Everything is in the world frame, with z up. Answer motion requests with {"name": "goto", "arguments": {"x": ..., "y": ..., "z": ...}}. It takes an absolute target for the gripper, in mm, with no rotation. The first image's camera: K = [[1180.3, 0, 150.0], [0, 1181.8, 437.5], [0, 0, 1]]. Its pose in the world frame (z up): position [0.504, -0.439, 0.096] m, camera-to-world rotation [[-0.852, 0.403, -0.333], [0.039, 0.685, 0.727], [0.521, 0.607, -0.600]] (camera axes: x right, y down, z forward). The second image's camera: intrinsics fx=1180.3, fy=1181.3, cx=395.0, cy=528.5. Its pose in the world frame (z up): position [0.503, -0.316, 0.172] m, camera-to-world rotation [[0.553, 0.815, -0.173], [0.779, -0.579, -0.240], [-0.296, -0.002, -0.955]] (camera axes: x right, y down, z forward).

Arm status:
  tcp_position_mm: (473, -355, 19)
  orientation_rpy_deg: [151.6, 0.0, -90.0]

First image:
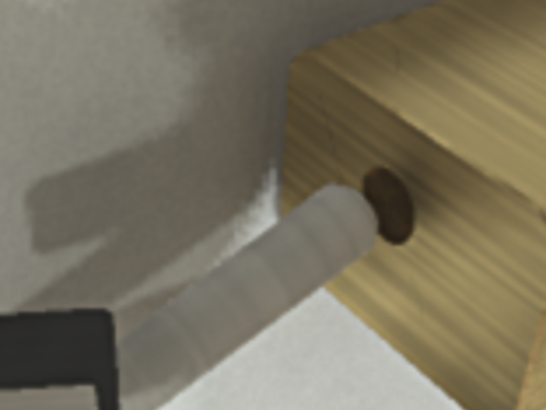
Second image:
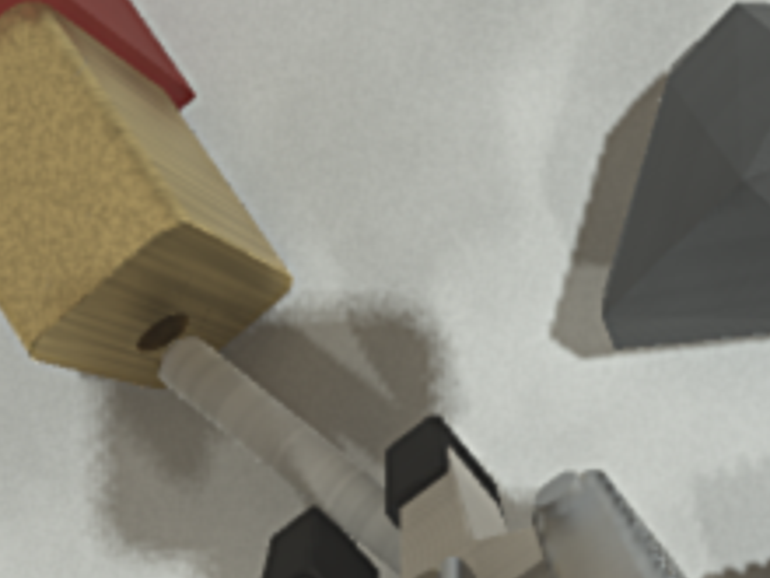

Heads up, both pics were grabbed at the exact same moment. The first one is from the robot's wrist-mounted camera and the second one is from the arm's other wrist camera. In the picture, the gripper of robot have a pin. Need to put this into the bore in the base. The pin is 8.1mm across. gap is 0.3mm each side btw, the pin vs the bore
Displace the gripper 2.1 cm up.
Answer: {"name": "goto", "arguments": {"x": 473, "y": -355, "z": 40}}
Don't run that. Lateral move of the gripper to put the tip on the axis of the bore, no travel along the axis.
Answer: {"name": "goto", "arguments": {"x": 473, "y": -354, "z": 19}}
